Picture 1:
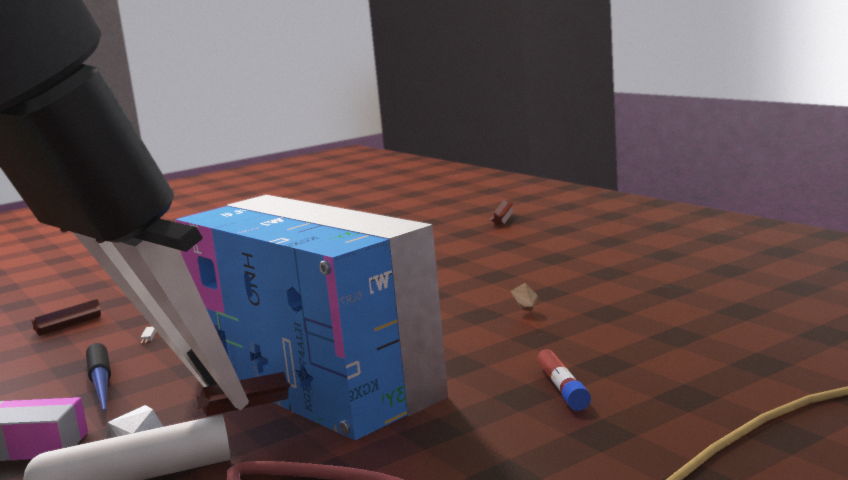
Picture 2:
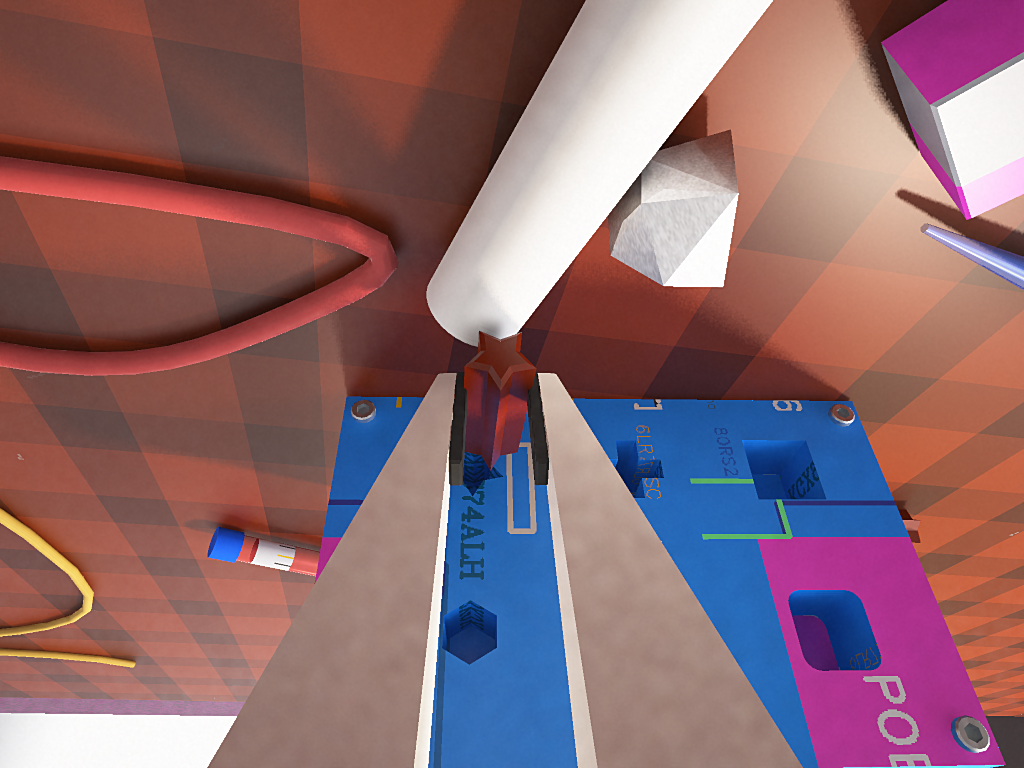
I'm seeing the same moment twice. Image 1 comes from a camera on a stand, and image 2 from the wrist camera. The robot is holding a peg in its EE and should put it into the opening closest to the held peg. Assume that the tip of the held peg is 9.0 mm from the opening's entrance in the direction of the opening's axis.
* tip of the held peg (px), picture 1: (285, 385)
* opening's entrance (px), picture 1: (304, 378)
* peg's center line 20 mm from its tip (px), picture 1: (249, 392)
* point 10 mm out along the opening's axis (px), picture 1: (288, 385)
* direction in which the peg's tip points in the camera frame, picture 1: [0.75, -0.07, 0.65]
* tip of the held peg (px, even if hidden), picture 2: (490, 445)
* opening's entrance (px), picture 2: (473, 467)
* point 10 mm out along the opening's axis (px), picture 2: (472, 447)
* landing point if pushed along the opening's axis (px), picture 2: (489, 463)
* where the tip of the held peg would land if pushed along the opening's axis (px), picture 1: (300, 379)

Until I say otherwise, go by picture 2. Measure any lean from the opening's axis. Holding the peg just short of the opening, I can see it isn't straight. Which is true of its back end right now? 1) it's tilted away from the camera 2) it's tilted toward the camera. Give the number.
2

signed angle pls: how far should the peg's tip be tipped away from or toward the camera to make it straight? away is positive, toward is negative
-10°

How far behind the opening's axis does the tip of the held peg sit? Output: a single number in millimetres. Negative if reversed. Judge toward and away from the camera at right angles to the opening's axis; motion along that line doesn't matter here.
1.4

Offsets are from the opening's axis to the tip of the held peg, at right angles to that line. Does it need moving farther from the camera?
No.

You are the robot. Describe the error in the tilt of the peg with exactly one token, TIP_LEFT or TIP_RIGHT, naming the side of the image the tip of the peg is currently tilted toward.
TIP_LEFT

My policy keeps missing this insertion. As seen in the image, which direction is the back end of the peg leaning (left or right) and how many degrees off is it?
Right, 2 degrees

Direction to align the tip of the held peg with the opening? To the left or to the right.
left

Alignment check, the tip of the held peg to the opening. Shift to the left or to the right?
left

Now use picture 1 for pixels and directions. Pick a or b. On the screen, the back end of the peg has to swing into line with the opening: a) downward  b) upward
a

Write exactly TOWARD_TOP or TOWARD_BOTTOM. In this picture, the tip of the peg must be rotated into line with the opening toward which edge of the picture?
TOWARD_TOP
